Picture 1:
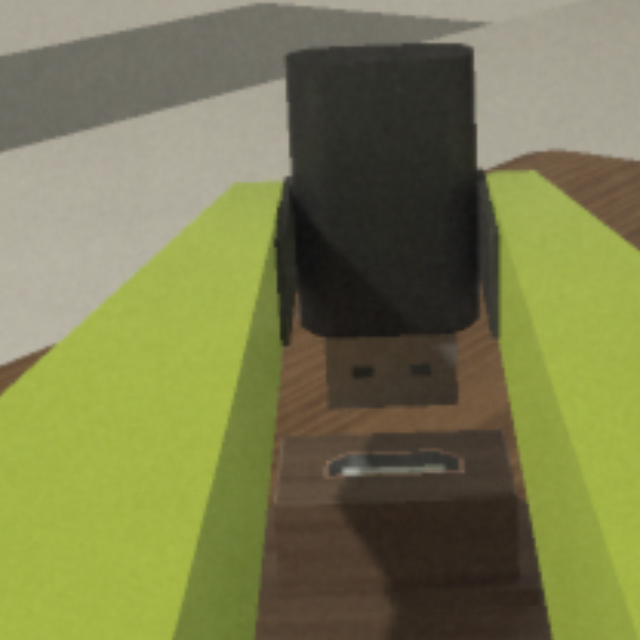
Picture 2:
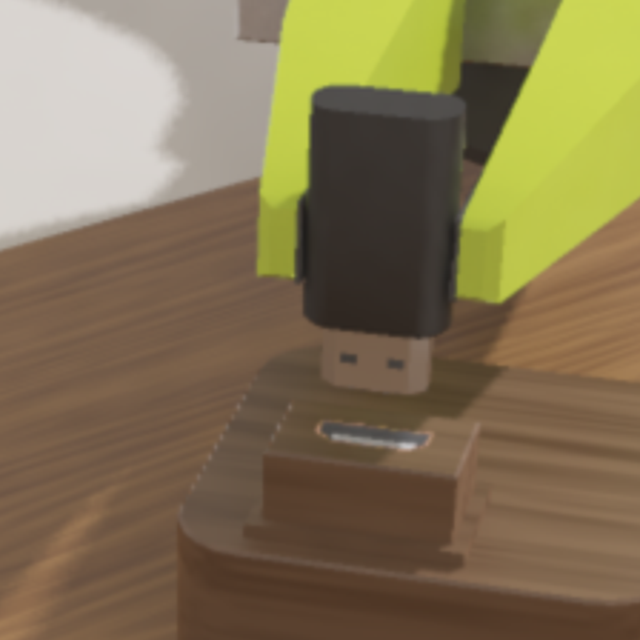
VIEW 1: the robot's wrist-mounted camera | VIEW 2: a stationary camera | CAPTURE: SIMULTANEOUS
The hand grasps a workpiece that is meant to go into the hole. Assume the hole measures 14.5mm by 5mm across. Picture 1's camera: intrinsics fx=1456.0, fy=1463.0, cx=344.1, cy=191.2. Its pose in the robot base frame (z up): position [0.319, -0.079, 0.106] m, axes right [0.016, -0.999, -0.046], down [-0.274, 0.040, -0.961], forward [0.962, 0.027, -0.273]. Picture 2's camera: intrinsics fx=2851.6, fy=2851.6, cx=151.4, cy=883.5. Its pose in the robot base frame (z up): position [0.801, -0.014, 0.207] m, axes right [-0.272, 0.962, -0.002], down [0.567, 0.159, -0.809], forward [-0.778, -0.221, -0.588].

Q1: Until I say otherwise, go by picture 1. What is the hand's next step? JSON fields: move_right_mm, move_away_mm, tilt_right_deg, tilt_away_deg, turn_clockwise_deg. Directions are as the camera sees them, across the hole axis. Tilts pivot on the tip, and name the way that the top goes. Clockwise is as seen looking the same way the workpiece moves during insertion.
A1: {"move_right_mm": -0.2, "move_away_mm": 0.0, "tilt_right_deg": 0, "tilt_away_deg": 0, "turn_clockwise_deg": 0}
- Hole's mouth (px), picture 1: (393, 463)
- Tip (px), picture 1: (392, 399)
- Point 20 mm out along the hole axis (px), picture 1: (387, 292)
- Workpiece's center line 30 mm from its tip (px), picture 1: (382, 130)
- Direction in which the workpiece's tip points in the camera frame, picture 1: [0.05, 0.96, 0.27]
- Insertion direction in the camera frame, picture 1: [0.05, 0.96, 0.27]
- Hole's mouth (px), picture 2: (372, 436)
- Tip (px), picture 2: (374, 384)
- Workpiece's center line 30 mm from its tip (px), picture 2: (384, 164)
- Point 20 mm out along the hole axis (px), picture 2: (379, 295)
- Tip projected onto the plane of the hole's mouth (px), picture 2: (371, 436)
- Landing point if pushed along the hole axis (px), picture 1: (395, 463)
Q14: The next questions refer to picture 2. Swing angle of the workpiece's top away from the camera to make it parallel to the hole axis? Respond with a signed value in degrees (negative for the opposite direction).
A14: 0
